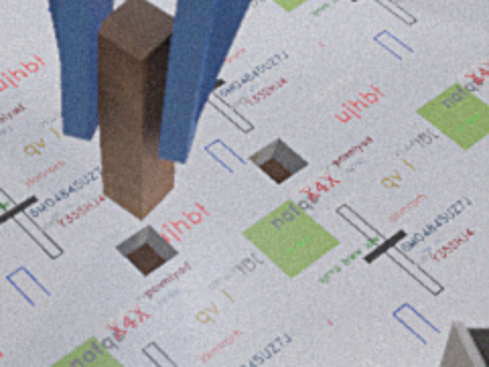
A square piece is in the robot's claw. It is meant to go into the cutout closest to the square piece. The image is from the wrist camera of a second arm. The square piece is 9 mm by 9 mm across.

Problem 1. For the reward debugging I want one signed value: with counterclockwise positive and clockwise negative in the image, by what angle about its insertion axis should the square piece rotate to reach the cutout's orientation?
-8.8°
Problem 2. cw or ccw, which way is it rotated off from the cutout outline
ccw
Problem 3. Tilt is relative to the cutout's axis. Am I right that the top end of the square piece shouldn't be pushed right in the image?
No
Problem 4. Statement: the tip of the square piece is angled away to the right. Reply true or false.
true
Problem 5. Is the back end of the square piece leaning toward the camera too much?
Yes
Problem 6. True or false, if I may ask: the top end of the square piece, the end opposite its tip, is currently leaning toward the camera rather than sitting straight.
True
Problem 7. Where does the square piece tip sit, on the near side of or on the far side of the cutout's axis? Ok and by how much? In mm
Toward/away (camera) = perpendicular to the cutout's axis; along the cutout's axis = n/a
Near side, 3.2 mm
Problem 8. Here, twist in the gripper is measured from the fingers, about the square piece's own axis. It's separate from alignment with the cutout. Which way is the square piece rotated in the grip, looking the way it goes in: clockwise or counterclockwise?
clockwise
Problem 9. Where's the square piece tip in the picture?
[138, 191]
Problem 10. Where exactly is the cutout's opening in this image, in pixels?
[147, 250]
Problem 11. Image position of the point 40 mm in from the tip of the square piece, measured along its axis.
[137, 30]
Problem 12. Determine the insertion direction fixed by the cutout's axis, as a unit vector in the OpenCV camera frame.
[-0.02, 0.49, 0.87]
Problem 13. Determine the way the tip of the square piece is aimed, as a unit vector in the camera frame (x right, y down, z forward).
[0.07, 0.42, 0.91]
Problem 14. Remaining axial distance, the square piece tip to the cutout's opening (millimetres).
21.2 mm
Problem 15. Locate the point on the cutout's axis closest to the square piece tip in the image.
[158, 180]
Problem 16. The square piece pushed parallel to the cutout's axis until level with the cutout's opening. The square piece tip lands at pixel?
[128, 260]
